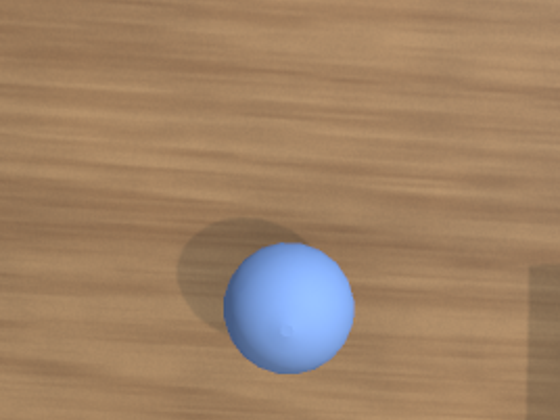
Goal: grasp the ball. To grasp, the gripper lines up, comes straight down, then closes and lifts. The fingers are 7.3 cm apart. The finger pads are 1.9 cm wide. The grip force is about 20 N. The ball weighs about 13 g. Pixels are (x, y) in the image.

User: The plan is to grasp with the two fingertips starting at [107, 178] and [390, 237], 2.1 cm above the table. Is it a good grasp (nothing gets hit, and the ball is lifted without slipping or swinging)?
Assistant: No.
